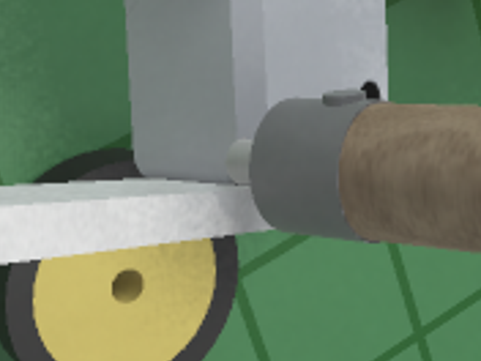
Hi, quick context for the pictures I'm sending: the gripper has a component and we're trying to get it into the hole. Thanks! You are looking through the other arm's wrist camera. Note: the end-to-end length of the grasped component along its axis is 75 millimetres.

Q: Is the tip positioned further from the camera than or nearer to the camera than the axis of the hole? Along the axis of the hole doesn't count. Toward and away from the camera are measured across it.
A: nearer

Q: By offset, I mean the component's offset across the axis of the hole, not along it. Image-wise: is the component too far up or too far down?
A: Too far down

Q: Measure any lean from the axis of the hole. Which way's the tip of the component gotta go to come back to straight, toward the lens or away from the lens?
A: Toward

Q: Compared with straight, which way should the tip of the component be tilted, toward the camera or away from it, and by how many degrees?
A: Toward the camera, 4°

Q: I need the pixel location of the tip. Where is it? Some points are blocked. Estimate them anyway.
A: [240, 161]

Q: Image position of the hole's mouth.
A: [369, 103]

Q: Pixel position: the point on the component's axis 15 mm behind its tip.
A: [367, 170]

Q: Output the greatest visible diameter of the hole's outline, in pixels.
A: 42

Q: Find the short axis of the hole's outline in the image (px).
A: 22

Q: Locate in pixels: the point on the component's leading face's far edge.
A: [254, 161]

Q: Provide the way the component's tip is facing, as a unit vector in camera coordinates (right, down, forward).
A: [-0.74, -0.03, 0.67]

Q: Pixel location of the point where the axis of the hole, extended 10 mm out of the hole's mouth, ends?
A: [449, 106]

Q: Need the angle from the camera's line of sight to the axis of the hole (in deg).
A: 59

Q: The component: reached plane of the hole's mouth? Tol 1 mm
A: yes

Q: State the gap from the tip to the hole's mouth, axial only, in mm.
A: 0.3

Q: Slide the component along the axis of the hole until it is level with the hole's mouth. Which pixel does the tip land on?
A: [237, 161]
